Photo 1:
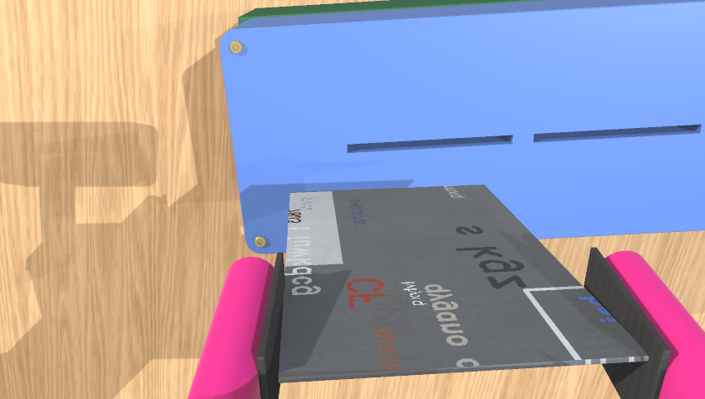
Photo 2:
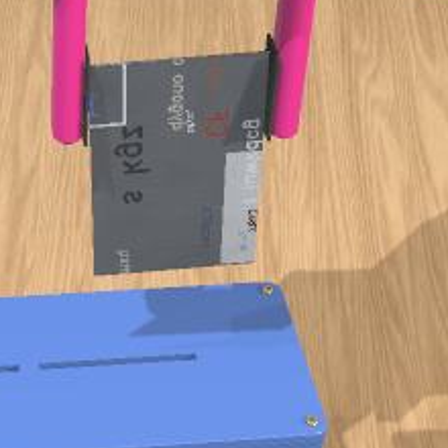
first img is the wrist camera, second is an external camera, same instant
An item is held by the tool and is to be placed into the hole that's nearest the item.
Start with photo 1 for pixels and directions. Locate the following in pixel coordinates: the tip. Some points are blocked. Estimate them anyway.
[388, 189]
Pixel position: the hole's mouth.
[429, 144]
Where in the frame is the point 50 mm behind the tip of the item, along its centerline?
[421, 264]
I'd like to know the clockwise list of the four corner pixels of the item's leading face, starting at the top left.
[295, 191], [479, 184], [479, 187], [295, 194]
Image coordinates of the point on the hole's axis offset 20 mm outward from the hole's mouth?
[437, 162]
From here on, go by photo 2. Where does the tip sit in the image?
[174, 269]
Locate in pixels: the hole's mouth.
[118, 361]
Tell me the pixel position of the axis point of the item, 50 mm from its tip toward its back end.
[176, 153]
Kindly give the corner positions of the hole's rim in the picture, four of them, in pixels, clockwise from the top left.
[38, 363], [195, 353], [197, 359], [39, 369]
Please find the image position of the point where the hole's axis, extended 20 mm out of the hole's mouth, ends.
[121, 319]
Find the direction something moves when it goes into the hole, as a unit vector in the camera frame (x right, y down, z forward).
[-0.03, 0.72, 0.69]
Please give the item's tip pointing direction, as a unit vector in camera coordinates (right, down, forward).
[0.04, 0.68, 0.73]
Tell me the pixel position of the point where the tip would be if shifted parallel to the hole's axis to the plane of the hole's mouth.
[164, 358]
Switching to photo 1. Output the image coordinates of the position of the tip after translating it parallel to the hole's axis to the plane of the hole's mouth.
[381, 147]
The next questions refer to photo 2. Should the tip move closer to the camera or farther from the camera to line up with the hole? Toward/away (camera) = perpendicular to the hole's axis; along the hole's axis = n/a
Closer
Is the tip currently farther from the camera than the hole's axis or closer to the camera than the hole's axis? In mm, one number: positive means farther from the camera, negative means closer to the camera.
3.8
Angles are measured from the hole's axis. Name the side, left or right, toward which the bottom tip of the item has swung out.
right
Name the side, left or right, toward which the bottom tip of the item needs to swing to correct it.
left
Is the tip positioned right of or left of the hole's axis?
Right
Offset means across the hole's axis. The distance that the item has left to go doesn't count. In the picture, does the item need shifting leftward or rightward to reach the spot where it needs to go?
It needs shifting leftward.
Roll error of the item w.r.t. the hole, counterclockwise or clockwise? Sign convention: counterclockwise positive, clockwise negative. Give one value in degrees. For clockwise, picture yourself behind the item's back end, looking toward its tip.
-2
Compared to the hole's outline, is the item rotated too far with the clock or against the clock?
with
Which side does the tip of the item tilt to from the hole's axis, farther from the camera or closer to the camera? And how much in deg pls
Farther, 4°
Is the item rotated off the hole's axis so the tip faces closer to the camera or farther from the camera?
Farther
